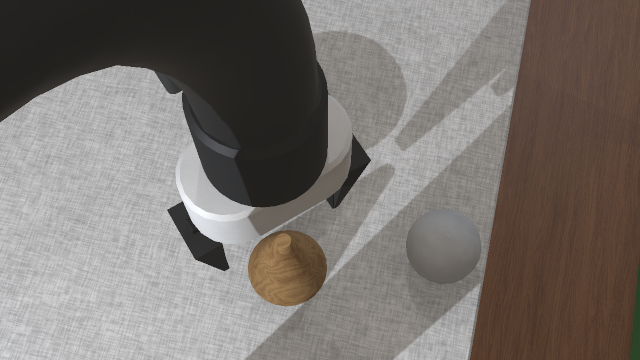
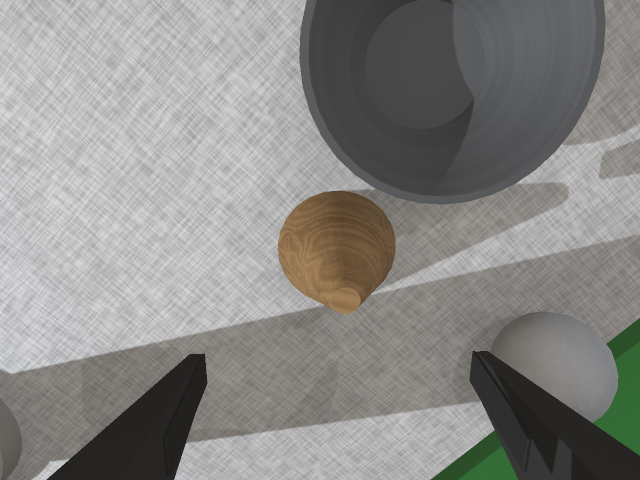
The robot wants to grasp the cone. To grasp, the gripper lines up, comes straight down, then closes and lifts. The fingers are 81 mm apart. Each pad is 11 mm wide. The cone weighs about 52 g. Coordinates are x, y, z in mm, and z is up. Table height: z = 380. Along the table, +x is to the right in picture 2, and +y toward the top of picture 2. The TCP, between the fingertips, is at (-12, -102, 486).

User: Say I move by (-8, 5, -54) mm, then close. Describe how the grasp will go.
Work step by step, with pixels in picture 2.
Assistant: Open fingertips: (217, 285) and (408, 284)
Their height above the table: 52 mm
Way in: clear.
The fingers overlap it by 15 mm from their tips.
Width at the pads: 22 mm
Once gripped, the pads press on it about 20° from head-on.
Weight: about 52 g
Center of mass: (339, 261), 1 mm horizontally from the middle of where it's gripped
The pads can hold that.
Answer: It's held firmly, and lifts cleanly.

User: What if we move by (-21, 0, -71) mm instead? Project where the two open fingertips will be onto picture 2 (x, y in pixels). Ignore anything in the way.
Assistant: (196, 282) and (371, 281)

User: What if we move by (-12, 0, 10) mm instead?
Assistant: (153, 387) and (439, 385)

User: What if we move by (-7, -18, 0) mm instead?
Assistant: (187, 417) and (443, 414)

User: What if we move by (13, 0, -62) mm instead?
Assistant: (269, 289) and (450, 288)
